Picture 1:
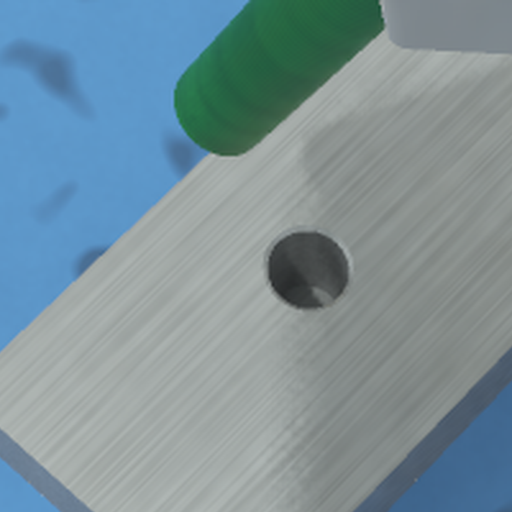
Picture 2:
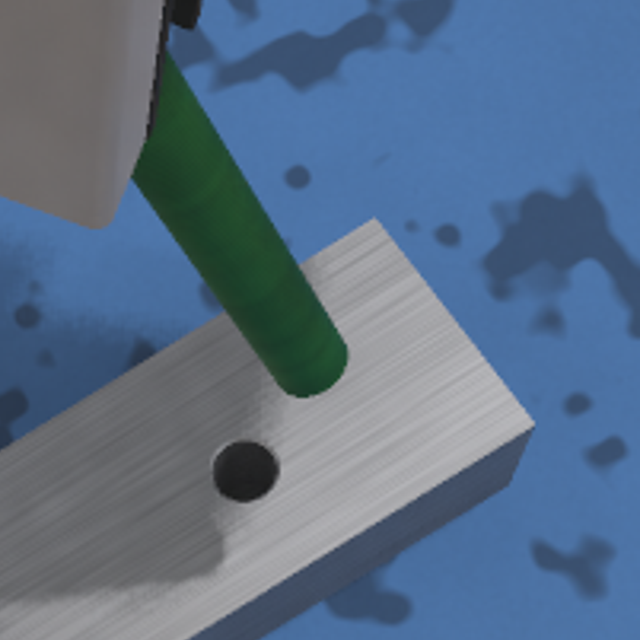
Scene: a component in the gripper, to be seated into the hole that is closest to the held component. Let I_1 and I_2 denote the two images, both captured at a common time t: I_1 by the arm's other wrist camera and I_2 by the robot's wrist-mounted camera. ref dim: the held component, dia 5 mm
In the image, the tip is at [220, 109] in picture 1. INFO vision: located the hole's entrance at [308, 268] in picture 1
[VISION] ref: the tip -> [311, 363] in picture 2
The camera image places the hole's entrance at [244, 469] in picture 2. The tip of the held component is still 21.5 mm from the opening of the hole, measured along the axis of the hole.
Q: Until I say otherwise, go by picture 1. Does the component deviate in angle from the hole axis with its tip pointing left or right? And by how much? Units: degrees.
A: left, 22°
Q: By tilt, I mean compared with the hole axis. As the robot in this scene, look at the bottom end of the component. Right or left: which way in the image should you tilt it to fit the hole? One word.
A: right
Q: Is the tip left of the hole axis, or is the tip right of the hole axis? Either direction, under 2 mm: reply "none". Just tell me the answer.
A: left
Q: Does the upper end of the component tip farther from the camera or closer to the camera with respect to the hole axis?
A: closer
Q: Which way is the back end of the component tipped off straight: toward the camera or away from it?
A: The back end is tipped toward the camera.
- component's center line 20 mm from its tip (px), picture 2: [183, 170]
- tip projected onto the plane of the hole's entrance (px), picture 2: [305, 483]
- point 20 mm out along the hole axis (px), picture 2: [237, 358]
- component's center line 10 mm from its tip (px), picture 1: [297, 32]
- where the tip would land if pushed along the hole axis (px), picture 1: [228, 264]
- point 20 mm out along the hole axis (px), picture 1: [317, 128]
